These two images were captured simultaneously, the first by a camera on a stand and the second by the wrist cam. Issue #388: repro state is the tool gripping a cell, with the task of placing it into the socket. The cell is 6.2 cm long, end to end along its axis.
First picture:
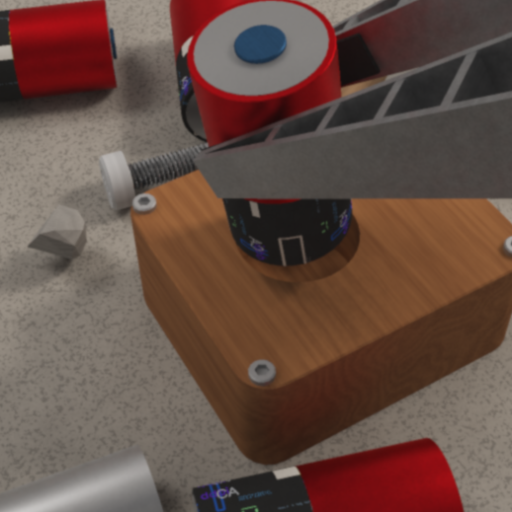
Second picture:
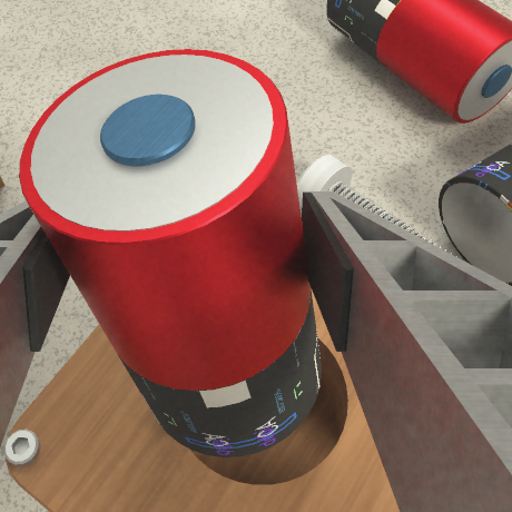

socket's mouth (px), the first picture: (297, 233)
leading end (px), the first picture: (290, 216)
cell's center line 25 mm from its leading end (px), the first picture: (279, 154)
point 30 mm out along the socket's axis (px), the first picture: (299, 156)
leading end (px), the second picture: (231, 370)
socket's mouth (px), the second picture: (258, 393)
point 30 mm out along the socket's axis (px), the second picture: (256, 326)
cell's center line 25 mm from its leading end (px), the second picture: (206, 297)
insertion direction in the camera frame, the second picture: [0.10, 0.58, 0.81]
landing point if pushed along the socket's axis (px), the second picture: (234, 393)
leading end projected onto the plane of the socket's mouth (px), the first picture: (289, 245)

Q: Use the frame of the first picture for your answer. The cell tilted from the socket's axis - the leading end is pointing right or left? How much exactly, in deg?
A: 7° right

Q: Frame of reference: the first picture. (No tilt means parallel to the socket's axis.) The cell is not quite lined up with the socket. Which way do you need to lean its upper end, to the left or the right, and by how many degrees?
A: To the right, 7°

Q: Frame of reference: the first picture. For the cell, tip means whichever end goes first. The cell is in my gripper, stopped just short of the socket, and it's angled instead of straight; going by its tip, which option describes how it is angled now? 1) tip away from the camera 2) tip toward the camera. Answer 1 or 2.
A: 1

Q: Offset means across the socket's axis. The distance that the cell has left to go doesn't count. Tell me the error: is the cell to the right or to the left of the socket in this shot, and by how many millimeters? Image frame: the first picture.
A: To the left, 2.0 millimeters

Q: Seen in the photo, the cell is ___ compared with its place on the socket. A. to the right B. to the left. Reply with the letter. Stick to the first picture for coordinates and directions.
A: B

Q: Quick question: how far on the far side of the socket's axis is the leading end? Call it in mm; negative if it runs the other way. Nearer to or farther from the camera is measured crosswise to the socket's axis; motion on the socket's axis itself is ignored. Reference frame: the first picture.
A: -4.4

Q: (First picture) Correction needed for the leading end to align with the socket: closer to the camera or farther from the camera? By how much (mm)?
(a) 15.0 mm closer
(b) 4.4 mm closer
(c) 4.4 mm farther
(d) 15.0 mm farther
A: c
